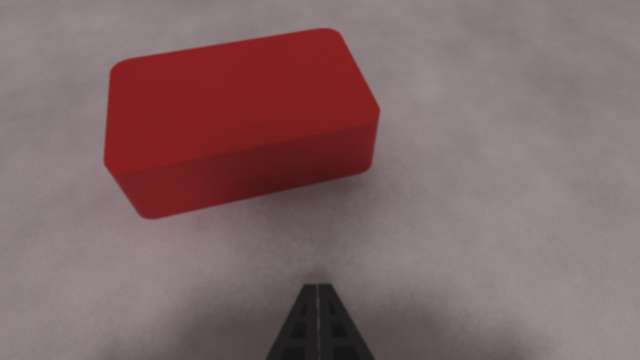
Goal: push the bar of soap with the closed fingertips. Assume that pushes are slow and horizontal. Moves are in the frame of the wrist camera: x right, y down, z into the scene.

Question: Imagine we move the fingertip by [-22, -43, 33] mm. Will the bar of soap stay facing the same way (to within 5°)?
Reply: Yes.
